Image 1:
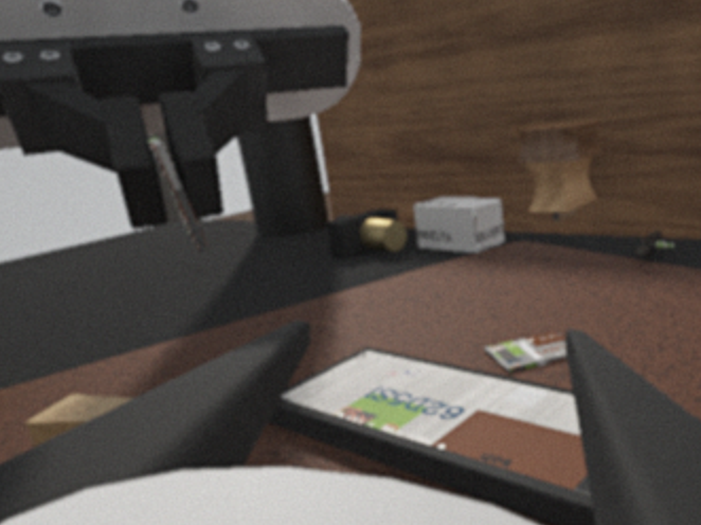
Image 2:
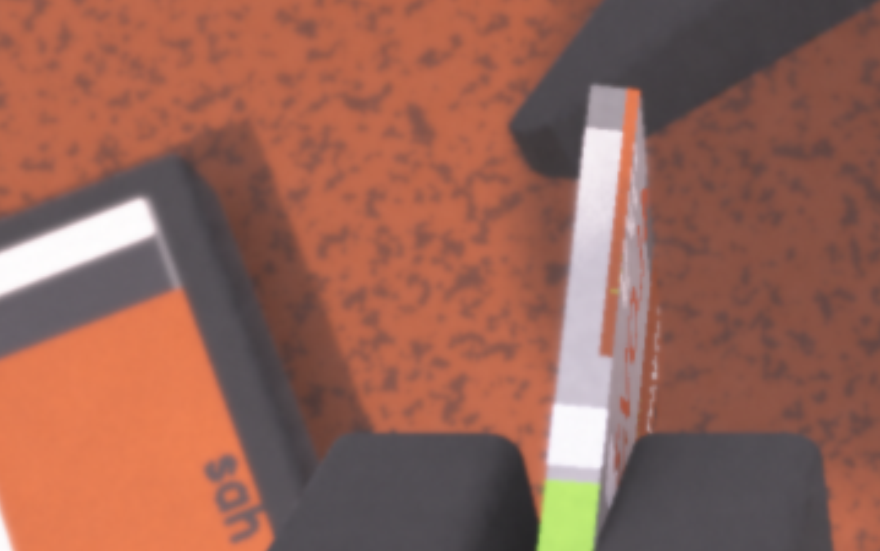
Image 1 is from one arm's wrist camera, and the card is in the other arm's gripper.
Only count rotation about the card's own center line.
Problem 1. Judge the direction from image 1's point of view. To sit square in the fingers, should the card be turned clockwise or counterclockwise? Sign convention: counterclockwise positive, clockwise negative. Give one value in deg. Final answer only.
-11

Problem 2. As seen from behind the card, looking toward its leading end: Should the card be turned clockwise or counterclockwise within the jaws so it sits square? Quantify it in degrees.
Counterclockwise, 11°

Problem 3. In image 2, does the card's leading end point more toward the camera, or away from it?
Away
